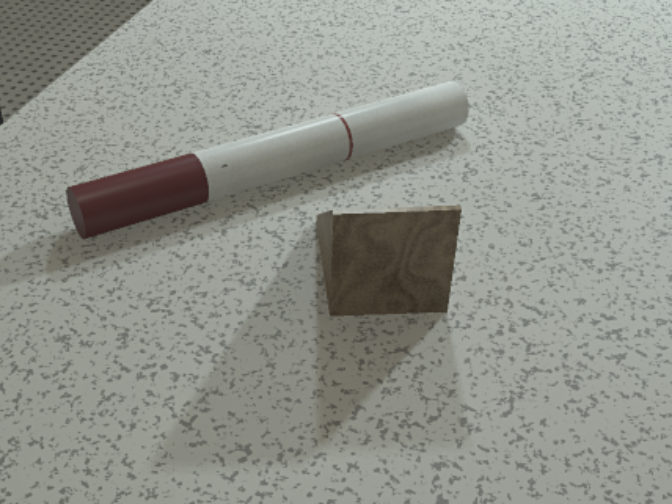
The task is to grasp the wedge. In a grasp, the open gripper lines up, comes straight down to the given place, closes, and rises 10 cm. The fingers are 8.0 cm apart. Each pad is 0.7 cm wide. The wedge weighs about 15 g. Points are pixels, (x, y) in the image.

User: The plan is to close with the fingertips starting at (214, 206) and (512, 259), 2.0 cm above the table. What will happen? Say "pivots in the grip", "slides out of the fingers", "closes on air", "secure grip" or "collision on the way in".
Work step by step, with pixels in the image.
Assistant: Way in: clear.
The fingers overlap it by 1.3 cm from their tips.
Width at the pads: 3.4 cm
Once gripped, the pads press on it about 10° from head-on.
Weight: about 15 g
Center of mass: (382, 244), 1.0 cm horizontally from the middle of where it's gripped
The pads can hold that.
Answer: secure grip
